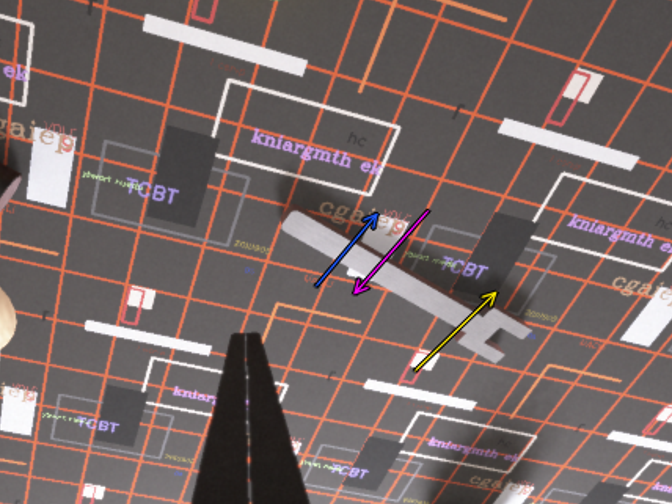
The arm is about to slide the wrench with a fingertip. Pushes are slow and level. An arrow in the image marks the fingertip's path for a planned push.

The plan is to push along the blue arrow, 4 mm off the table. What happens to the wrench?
It slides, and turns clockwise by about 20° (seen from above).
